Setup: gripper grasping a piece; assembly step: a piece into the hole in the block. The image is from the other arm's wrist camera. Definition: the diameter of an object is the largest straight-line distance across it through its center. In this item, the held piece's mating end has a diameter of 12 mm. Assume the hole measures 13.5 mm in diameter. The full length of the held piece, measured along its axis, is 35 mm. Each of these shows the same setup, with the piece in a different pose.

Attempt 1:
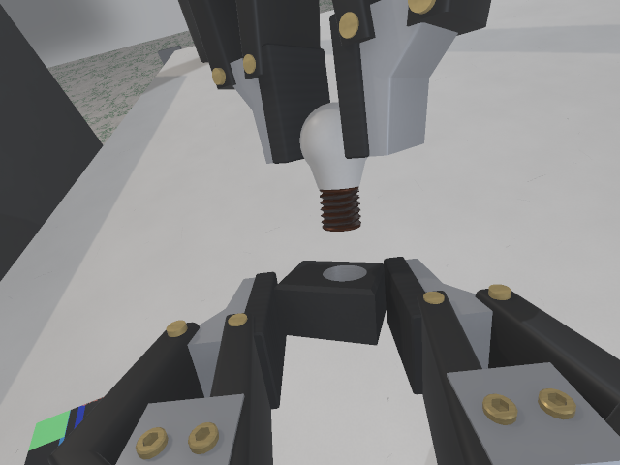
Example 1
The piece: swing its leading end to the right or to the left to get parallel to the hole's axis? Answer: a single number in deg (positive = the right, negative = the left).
0.0

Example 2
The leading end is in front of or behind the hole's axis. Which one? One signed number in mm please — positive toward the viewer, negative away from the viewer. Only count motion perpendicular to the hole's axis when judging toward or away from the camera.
0.0
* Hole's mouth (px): (344, 272)
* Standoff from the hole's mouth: 14.4 mm

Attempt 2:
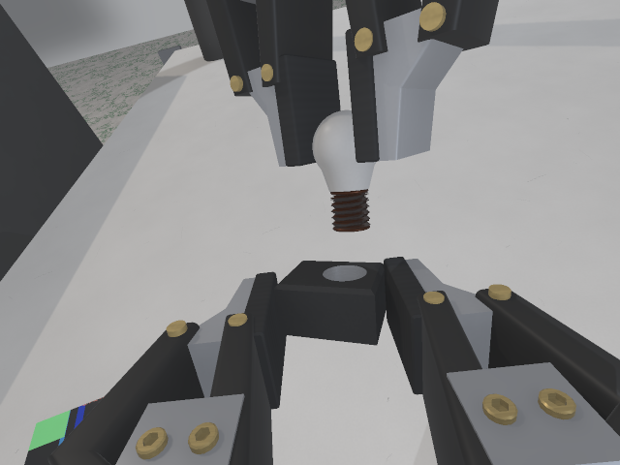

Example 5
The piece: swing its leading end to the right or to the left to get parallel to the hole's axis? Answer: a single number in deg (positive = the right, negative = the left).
-0.1

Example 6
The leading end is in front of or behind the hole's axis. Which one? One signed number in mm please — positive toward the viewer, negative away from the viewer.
-4.1
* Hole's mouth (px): (344, 272)
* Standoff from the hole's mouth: 12.8 mm

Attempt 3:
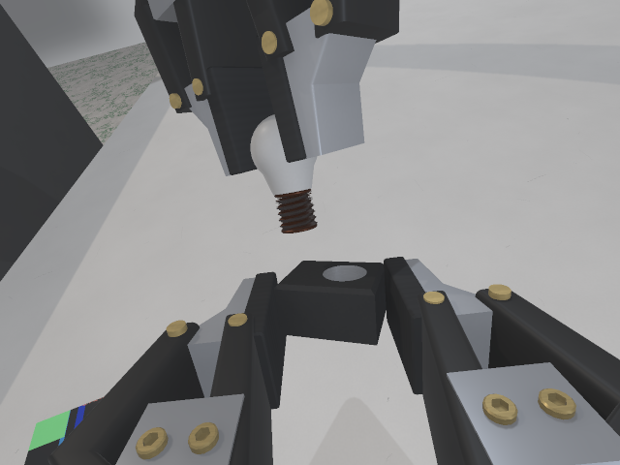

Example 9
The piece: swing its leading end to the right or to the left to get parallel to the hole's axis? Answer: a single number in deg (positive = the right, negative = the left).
-5.1

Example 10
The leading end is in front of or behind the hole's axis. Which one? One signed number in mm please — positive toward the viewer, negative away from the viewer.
-4.7
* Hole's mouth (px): (344, 272)
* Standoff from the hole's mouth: 13.8 mm

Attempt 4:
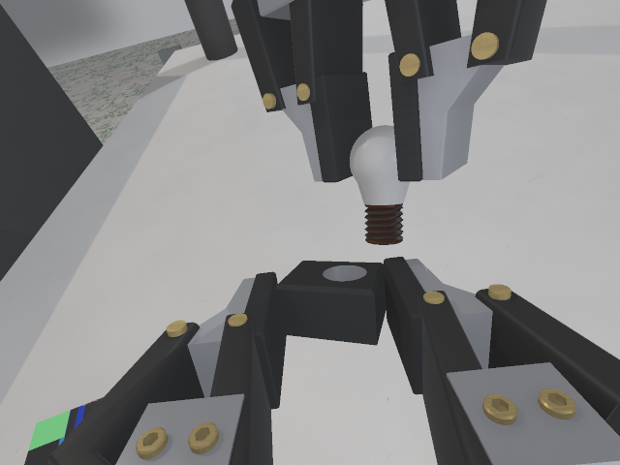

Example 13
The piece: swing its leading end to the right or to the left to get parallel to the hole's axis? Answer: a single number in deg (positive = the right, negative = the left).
1.7

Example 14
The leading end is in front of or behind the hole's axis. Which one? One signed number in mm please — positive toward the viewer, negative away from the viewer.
-6.5
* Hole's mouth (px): (344, 272)
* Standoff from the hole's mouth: 7.7 mm

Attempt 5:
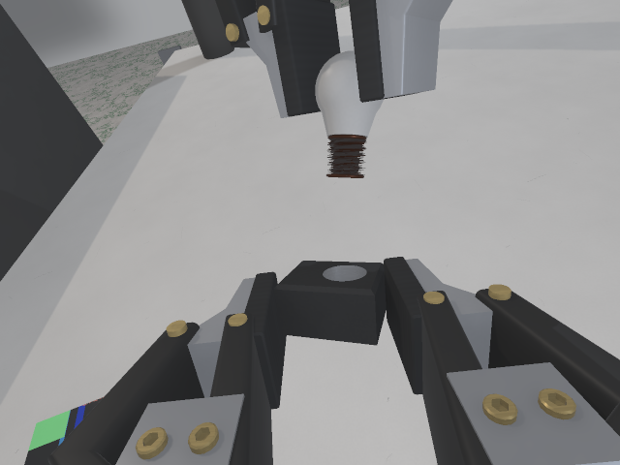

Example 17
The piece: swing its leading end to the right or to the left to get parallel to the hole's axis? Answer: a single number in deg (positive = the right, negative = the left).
6.8

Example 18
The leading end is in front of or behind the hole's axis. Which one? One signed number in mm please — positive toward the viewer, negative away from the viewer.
-5.5
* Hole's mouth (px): (344, 272)
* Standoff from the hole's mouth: 28.5 mm

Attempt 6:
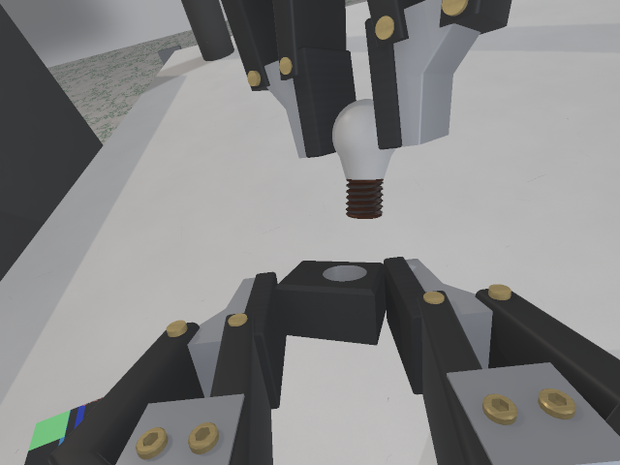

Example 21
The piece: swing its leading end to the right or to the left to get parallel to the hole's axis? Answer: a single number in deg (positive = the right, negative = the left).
3.8

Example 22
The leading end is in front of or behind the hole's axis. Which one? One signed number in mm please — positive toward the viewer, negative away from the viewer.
-9.6
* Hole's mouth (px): (344, 272)
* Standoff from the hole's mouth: 15.7 mm

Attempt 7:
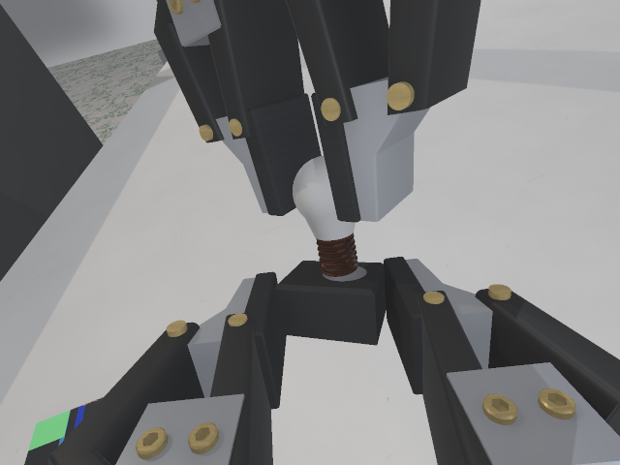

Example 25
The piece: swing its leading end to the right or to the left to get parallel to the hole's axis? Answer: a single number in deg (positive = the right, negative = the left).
-4.5

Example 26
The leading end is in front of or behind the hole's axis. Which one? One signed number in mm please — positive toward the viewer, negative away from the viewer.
-1.7
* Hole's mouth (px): (344, 272)
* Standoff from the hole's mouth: 0.9 mm

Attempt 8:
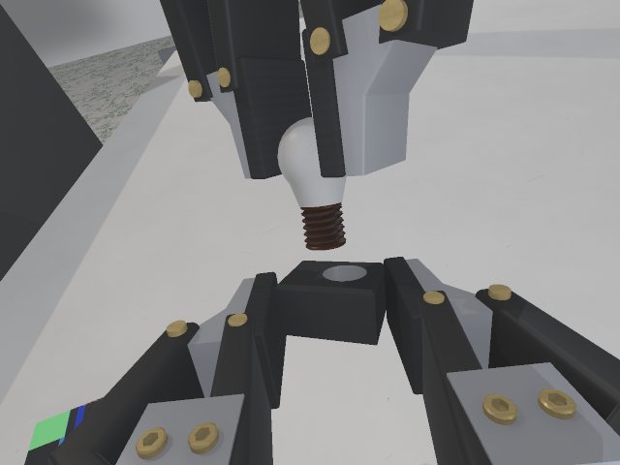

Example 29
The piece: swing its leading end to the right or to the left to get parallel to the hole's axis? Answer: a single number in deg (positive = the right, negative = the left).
-2.4

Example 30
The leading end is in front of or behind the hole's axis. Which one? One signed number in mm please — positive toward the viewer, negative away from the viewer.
5.5
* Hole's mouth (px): (344, 272)
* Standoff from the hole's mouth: 10.8 mm
